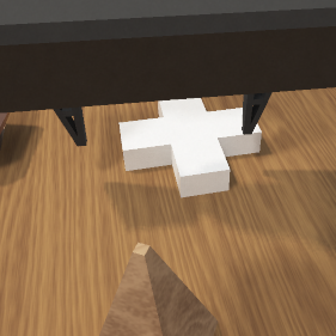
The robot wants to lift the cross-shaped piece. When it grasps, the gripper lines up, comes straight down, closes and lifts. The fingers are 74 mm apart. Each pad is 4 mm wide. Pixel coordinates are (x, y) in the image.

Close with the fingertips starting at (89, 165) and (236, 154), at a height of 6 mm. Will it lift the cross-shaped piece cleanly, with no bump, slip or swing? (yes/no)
yes
